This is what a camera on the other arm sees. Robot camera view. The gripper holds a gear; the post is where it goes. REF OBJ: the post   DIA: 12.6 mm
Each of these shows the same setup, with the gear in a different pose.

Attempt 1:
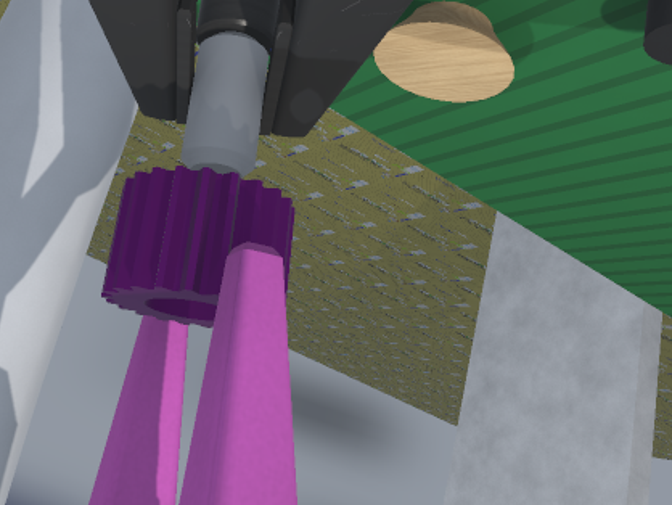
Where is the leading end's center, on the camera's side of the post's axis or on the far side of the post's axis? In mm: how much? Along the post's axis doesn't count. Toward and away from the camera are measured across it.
Camera's side, 4.2 mm
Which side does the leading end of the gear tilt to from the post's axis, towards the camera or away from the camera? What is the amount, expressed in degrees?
0°
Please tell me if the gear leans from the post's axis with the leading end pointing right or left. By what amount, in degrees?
0°
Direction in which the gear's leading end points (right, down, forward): [0.13, -0.90, 0.42]

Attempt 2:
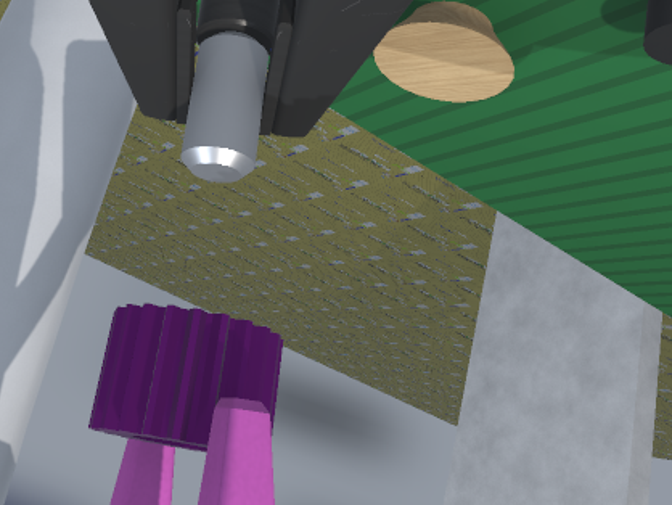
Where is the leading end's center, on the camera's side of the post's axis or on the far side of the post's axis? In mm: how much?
Far side, 5.4 mm
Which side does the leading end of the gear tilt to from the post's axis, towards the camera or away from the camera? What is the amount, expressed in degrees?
Away, 1°
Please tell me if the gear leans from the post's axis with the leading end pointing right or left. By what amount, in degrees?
Right, 2°
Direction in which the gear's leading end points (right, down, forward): [0.16, -0.88, 0.44]

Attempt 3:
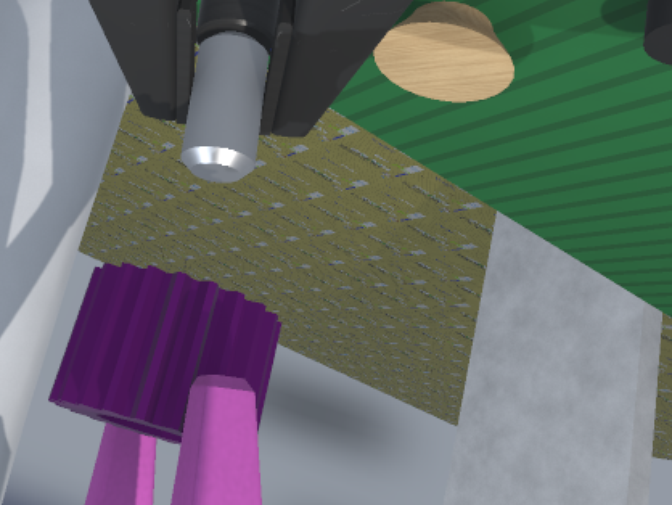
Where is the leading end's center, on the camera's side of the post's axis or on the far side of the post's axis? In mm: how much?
Camera's side, 10.9 mm
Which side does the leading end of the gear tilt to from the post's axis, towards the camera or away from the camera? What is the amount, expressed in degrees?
Away, 2°
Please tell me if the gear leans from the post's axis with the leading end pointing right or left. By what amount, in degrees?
Right, 7°
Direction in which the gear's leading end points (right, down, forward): [0.25, -0.86, 0.45]

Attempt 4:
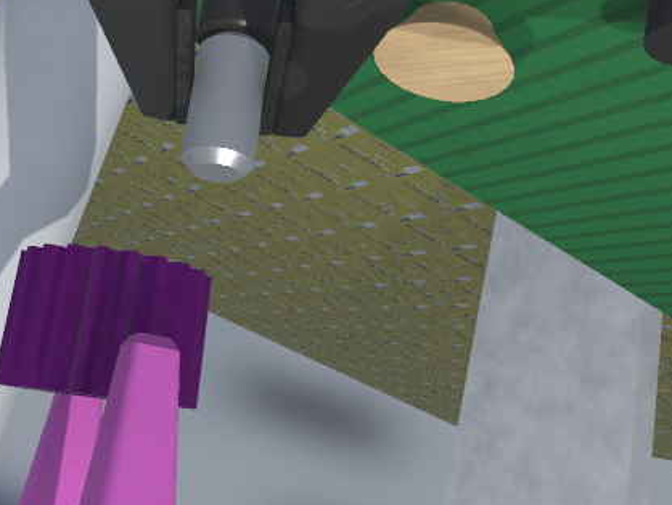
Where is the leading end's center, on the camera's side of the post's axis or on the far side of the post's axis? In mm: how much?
Camera's side, 9.2 mm
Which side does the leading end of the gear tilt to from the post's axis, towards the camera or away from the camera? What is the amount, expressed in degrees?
Towards, 3°
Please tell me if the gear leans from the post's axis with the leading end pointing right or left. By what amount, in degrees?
Left, 1°
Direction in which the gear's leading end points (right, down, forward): [0.11, -0.92, 0.38]

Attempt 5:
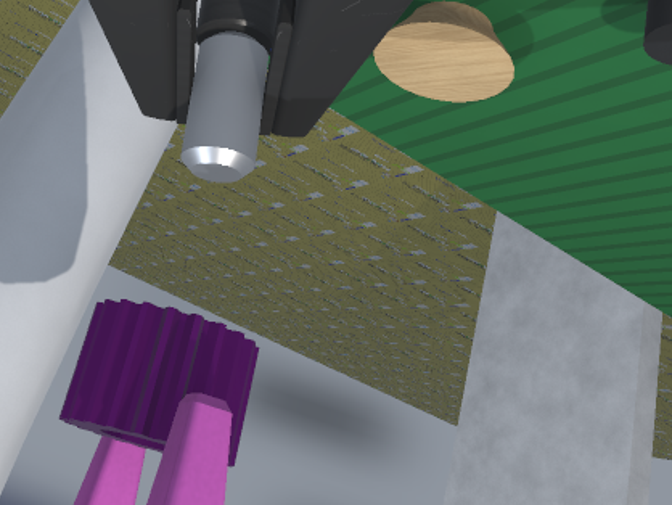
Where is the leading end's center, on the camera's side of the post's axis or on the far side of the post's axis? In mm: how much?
Far side, 7.1 mm
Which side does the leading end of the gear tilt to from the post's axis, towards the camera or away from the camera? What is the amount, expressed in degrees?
Away, 3°
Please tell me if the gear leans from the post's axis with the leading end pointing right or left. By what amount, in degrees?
Right, 6°
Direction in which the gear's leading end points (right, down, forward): [0.24, -0.85, 0.46]

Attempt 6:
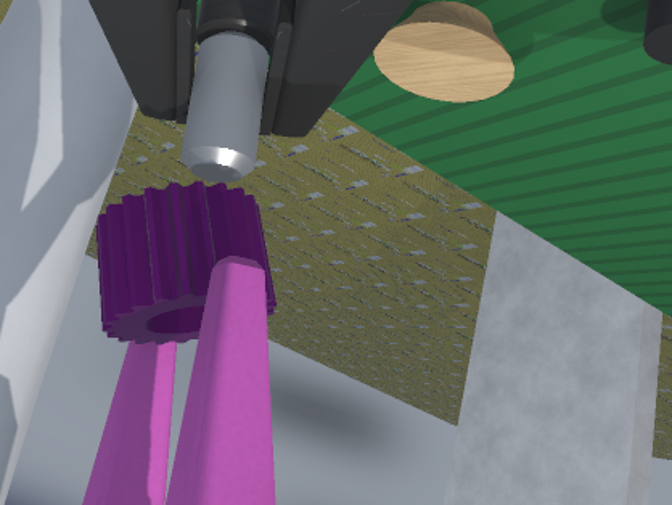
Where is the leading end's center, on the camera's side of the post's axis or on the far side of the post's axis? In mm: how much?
Far side, 4.4 mm
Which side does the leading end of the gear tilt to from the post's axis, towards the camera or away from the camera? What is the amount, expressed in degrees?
Away, 7°
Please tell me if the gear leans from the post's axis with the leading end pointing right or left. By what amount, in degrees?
Left, 15°
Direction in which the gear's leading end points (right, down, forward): [-0.14, -0.86, 0.50]

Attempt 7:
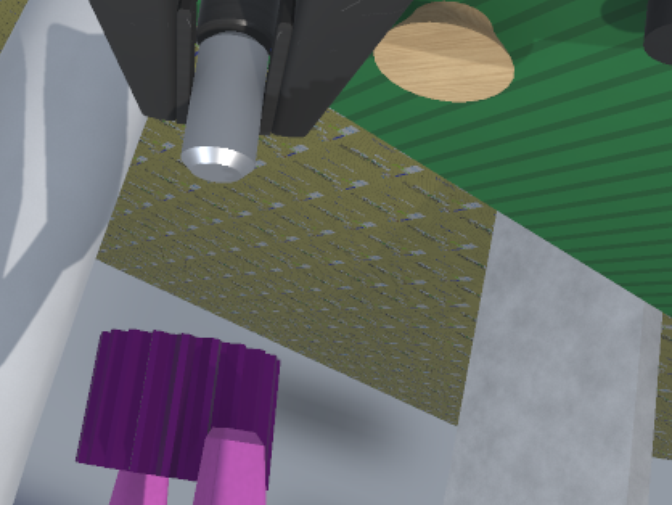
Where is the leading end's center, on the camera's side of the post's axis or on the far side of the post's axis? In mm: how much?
0.0 mm
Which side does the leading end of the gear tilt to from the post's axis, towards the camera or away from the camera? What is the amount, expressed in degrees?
0°
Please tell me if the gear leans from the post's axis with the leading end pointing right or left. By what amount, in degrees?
0°
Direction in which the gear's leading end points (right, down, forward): [0.13, -0.90, 0.42]

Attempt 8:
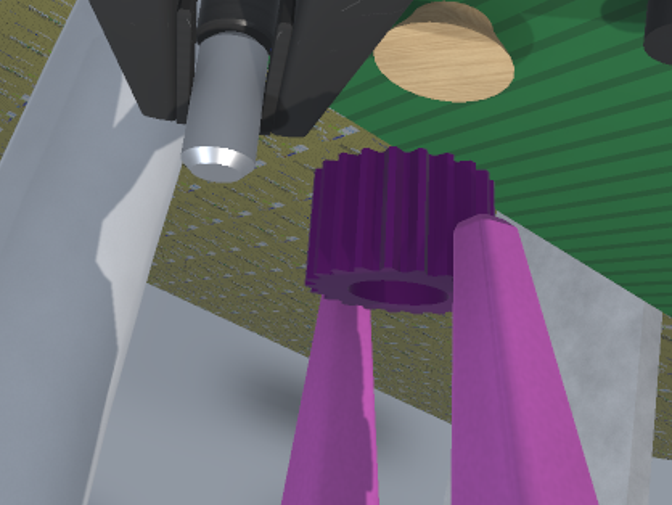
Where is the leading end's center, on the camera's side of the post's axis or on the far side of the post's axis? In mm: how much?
Camera's side, 4.2 mm
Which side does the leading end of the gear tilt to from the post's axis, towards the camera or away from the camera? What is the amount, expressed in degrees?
0°
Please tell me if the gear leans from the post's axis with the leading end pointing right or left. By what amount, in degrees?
0°
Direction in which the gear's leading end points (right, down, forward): [0.13, -0.90, 0.42]
